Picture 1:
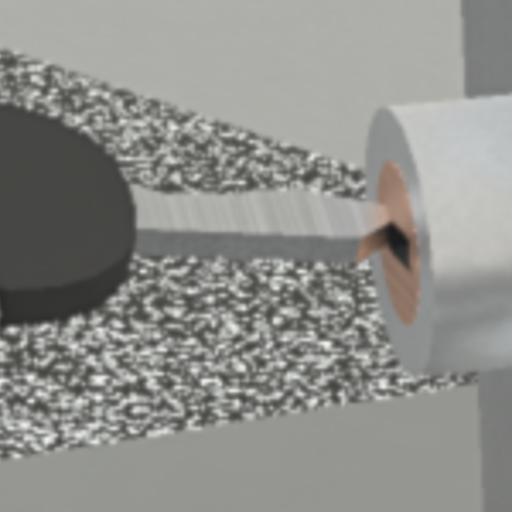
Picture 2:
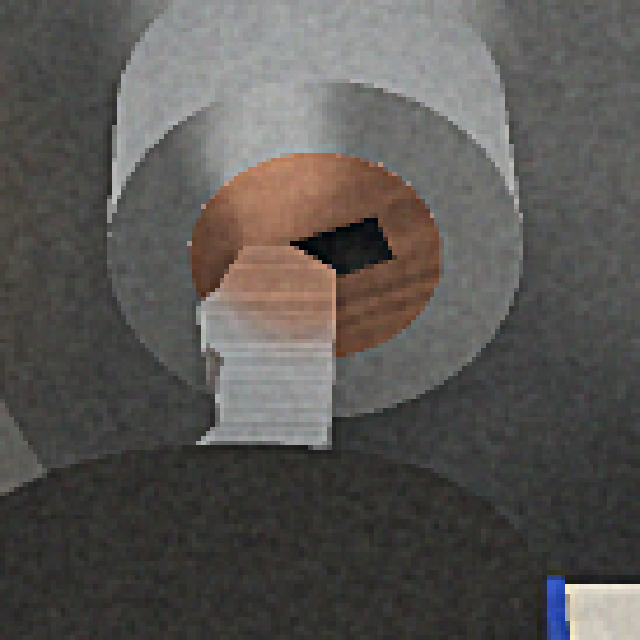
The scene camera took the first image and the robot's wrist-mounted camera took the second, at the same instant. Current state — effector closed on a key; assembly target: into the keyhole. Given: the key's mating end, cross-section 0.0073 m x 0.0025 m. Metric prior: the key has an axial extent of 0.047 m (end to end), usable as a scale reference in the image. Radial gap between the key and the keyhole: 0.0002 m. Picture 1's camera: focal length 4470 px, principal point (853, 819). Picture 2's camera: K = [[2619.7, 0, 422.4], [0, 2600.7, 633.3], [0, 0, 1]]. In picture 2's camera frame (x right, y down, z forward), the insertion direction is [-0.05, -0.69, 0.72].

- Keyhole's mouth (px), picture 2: (316, 258)
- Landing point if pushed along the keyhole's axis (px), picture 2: (268, 260)
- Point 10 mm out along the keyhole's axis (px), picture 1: (276, 256)
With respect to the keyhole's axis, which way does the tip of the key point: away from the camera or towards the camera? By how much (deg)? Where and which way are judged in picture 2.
Away, 8 degrees
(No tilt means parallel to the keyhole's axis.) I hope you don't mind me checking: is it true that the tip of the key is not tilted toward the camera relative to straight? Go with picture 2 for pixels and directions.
Yes
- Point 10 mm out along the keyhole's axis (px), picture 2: (320, 376)
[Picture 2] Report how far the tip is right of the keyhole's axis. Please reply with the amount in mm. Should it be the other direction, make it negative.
-2.5
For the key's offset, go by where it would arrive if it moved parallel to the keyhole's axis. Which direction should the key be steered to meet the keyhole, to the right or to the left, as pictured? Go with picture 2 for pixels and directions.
It should be steered to the right.
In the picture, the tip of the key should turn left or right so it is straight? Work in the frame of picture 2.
left
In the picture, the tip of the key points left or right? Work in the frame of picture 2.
right
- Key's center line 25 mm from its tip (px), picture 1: (78, 213)
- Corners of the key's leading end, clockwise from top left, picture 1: (385, 205), (391, 220), (385, 246), (380, 230)
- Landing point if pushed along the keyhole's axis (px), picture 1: (390, 225)
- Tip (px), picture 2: (268, 264)
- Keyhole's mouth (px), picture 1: (398, 243)
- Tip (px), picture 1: (385, 225)
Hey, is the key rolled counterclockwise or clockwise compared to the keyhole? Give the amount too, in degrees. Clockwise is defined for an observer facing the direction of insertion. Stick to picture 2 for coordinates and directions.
Clockwise, 20 degrees
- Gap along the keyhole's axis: 0.4 mm
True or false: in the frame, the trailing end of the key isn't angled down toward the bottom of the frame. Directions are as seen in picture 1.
True
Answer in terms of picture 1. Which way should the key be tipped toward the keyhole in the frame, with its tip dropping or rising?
rising
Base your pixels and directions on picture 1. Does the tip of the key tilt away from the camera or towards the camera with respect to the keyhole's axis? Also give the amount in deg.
Away, 3 degrees
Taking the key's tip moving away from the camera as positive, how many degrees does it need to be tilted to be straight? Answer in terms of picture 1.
-3°
